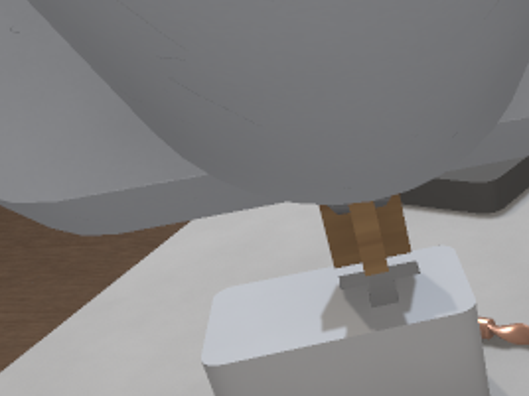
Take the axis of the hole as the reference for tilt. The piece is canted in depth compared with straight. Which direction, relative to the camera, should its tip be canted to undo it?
Away from the camera
